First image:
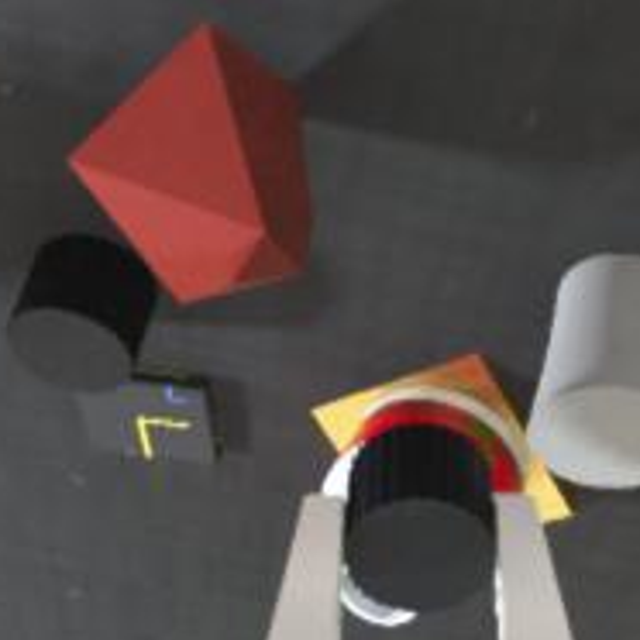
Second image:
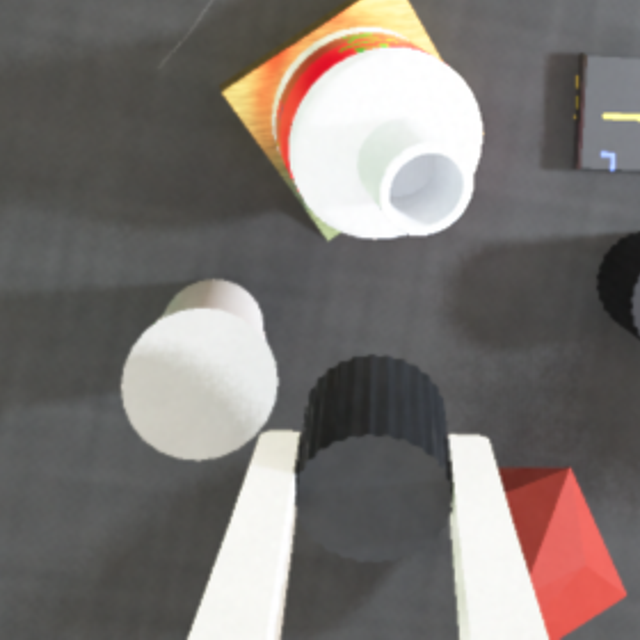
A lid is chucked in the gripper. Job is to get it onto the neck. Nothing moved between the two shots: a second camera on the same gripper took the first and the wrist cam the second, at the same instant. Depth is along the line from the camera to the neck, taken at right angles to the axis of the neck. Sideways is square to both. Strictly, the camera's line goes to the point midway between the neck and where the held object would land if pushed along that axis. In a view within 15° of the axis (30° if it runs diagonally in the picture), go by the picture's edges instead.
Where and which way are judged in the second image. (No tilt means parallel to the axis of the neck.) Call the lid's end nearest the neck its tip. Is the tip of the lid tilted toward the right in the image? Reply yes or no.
yes

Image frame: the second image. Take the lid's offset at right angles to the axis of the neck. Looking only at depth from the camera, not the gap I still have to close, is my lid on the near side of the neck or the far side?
It's on the far side.

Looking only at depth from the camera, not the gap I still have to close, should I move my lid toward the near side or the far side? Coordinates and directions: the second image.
Toward the near side.

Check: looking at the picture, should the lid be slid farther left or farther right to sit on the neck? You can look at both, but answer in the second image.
Farther right

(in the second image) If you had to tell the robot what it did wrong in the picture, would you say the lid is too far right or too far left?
I'd say it's too far left.

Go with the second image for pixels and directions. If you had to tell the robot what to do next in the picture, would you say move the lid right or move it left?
I'd say move it right.
